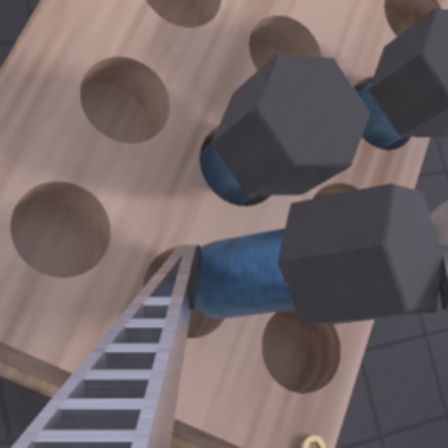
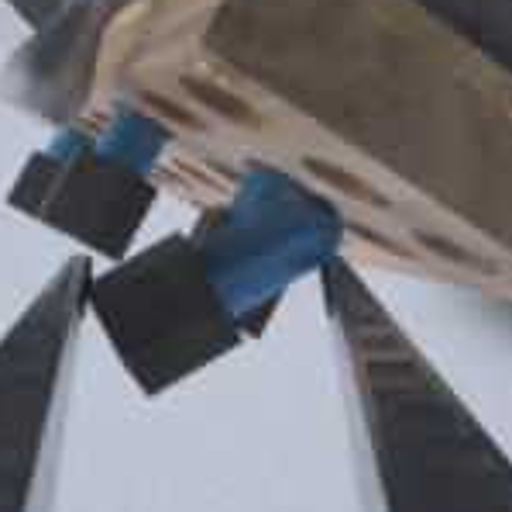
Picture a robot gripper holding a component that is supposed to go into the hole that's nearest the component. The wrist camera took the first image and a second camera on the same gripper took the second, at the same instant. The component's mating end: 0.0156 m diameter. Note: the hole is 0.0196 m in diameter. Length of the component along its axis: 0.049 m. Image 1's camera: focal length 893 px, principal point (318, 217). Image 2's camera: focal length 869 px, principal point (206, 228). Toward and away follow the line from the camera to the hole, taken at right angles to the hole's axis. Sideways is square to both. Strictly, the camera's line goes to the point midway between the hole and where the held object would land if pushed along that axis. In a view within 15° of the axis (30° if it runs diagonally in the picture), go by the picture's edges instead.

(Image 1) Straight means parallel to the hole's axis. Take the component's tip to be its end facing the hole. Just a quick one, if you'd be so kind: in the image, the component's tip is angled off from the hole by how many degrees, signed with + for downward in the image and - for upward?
-15°
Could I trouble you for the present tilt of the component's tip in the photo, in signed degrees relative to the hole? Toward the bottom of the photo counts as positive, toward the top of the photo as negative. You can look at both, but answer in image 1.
-15°
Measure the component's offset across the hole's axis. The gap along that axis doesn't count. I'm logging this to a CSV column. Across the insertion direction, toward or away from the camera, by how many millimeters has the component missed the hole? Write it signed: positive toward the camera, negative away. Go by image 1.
0.8
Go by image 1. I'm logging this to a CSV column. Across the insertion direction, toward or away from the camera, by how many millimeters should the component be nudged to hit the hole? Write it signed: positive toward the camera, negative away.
-0.8
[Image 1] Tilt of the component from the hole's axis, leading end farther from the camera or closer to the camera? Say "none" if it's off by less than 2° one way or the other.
Closer
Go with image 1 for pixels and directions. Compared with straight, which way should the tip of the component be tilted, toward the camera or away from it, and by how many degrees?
Away from the camera, 28°
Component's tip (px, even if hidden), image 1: (192, 284)
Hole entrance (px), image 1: (188, 291)
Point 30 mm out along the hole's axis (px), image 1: (248, 261)
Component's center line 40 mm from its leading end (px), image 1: (368, 256)
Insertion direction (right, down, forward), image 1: [-0.48, 0.25, 0.84]
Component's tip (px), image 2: (337, 210)
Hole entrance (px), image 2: (344, 182)
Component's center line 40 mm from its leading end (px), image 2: (159, 315)
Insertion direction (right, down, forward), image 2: [0.48, -0.87, 0.09]
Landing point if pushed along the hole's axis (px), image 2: (350, 185)
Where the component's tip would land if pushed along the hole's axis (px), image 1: (182, 289)
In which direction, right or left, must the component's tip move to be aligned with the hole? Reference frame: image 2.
Left
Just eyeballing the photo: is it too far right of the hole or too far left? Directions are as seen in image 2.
It's too far right.
